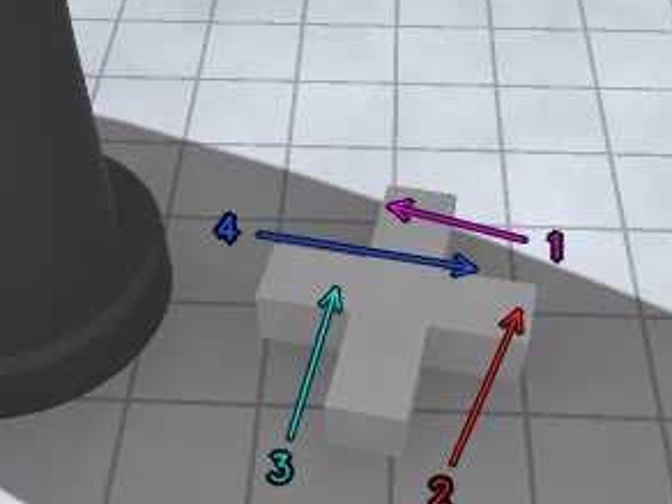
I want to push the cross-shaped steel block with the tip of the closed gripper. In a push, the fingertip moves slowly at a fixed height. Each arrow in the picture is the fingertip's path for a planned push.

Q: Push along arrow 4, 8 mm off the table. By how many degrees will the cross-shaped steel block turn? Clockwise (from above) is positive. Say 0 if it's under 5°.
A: 43
